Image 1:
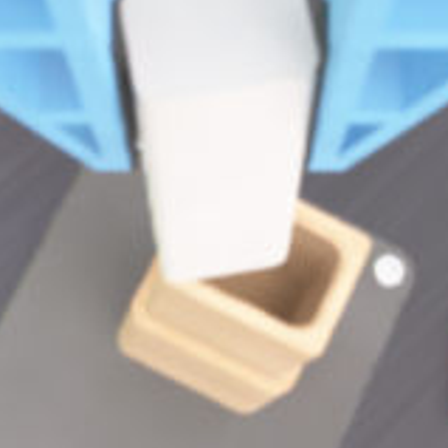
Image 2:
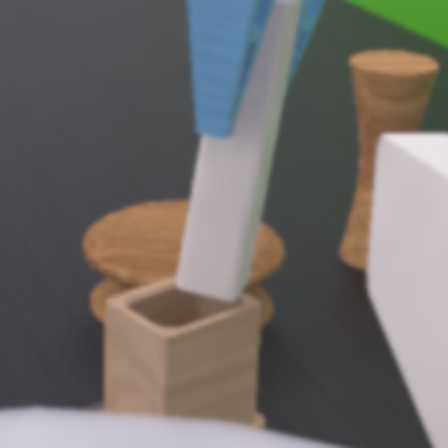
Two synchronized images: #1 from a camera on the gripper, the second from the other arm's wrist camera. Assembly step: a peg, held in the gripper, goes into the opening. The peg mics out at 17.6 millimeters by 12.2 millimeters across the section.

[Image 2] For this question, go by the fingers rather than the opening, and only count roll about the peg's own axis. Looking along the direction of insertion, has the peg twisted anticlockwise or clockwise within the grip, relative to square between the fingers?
anticlockwise
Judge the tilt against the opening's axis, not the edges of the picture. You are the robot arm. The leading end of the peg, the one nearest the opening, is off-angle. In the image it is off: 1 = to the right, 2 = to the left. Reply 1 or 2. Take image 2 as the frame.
2
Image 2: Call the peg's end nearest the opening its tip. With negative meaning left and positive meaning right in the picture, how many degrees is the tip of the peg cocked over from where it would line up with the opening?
-8°
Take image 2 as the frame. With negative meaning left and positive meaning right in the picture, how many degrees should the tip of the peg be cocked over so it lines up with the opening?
8°
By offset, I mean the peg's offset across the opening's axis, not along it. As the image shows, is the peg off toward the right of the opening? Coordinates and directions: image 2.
Yes
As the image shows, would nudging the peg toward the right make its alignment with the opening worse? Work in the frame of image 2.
Yes
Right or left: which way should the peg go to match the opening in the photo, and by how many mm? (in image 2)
Left, 5.7 mm
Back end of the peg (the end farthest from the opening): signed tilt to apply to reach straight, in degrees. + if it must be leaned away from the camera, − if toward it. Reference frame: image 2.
-7°
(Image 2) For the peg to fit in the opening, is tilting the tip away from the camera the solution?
Yes
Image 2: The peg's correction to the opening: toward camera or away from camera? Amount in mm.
Toward camera, 5.7 mm.
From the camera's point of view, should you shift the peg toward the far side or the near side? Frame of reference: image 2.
The near side
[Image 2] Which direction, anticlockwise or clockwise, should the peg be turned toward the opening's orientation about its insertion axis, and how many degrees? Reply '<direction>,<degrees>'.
clockwise,36
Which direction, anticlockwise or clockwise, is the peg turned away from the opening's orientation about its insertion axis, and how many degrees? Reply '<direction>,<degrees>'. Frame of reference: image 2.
anticlockwise,36
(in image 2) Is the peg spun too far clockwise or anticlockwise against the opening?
anticlockwise
